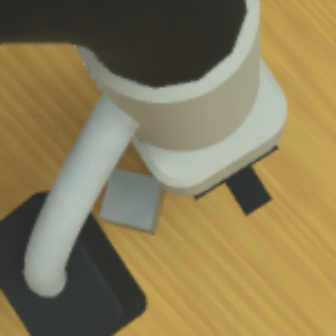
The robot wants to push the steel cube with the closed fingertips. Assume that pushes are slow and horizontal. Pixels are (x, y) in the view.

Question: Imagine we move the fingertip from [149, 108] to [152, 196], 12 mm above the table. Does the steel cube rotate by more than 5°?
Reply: Yes.
